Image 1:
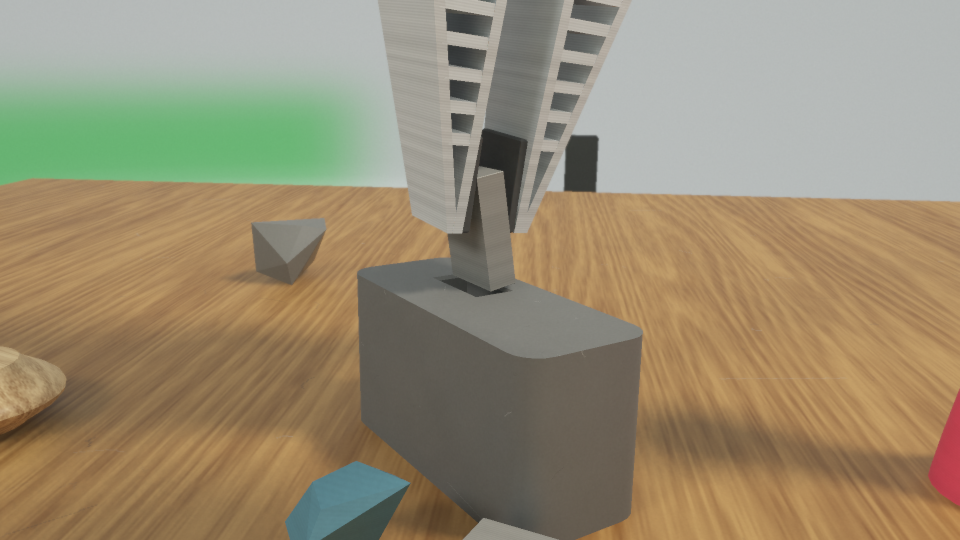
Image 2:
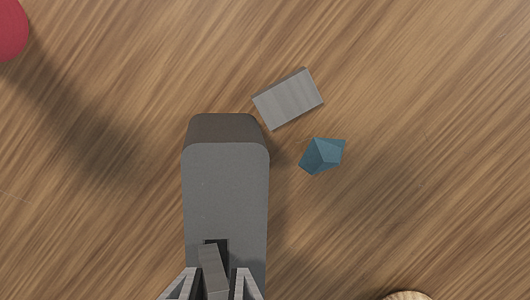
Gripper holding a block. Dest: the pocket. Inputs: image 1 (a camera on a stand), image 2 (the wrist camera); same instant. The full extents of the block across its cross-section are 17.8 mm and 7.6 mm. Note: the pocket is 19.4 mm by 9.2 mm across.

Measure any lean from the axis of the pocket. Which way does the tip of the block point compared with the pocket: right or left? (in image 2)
Left
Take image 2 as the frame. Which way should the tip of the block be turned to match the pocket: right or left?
Right
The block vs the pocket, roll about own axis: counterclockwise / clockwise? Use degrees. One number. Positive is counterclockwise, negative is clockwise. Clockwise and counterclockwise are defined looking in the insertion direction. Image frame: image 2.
0
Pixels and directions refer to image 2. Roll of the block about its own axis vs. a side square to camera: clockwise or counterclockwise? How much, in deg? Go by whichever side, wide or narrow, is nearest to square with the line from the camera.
Clockwise, 9°
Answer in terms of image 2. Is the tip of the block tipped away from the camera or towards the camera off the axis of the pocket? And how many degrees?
Away, 1°
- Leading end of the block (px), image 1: [483, 279]
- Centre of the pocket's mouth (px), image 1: [471, 284]
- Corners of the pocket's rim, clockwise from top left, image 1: [437, 277], [466, 273], [508, 290], [477, 295]
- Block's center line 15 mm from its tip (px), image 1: [476, 223]
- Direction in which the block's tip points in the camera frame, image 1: [0.12, 0.93, 0.33]
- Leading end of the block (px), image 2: [207, 262]
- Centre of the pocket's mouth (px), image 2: [216, 260]
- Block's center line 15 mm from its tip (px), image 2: [213, 286]
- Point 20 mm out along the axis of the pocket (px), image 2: [216, 294]
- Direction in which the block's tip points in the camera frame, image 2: [-0.28, -0.34, 0.90]
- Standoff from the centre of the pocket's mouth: 0.8 mm
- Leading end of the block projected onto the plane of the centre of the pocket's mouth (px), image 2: [207, 260]
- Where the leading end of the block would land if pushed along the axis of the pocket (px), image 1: [483, 282]
